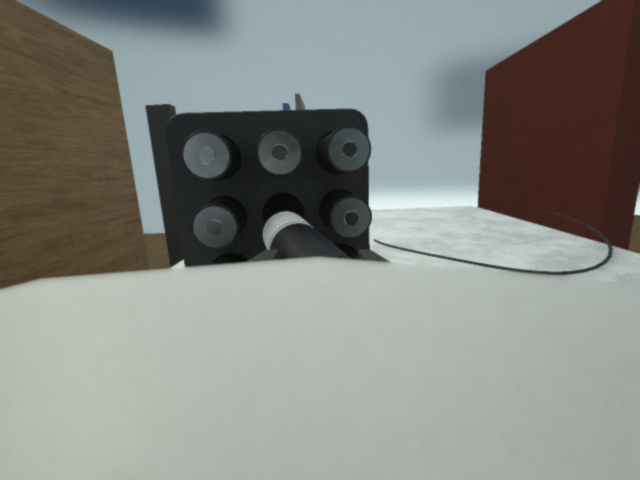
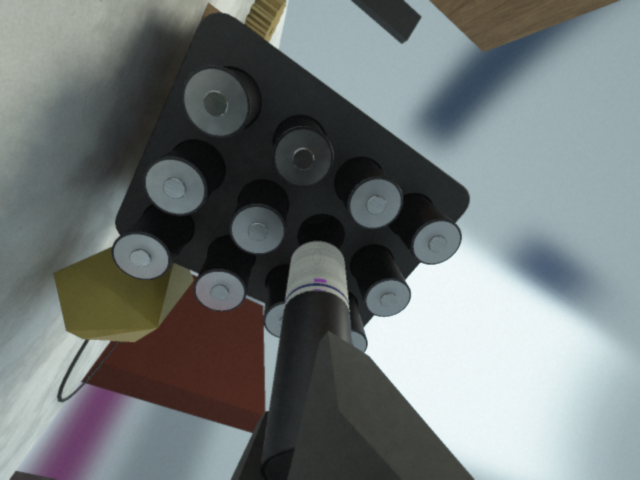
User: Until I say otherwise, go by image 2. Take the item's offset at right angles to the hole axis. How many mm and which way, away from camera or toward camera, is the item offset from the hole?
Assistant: 3.6 mm toward the camera.
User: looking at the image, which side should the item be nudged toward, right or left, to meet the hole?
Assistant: right
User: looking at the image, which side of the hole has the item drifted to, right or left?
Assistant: left
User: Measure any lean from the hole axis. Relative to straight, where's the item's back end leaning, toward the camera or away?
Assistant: It's leaning away from the camera.
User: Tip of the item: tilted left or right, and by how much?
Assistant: Right by 6.5°
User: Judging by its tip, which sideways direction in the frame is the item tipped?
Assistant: Right
